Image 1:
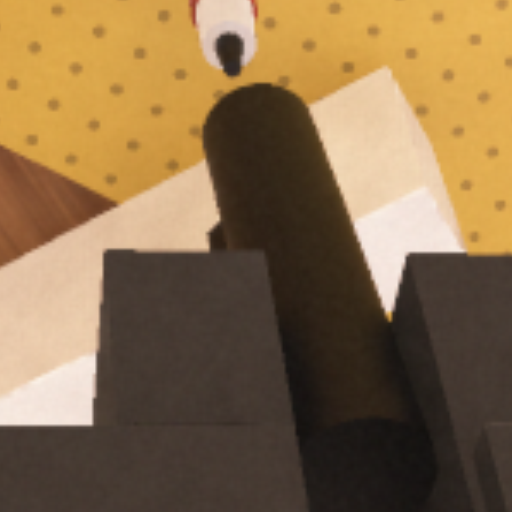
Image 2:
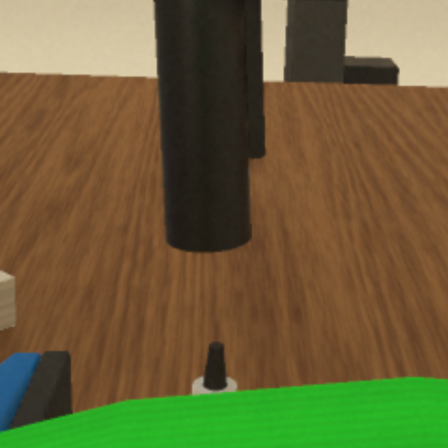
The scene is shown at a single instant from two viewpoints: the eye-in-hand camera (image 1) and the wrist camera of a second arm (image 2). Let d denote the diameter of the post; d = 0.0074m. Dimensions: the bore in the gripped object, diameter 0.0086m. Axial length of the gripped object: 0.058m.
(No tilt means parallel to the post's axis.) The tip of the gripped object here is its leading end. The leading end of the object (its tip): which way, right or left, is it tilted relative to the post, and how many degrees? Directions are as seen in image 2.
Right, 4°
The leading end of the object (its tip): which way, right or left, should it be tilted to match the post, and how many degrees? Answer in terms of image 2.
Left, 4°
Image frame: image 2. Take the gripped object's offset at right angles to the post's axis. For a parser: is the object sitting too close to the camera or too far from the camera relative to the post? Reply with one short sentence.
It is too far from the camera.
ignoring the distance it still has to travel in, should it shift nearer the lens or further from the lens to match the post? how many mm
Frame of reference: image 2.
nearer the lens, 0.7 mm
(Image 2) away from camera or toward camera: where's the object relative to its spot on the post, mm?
away from camera, 0.7 mm
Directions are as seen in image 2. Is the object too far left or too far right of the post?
left
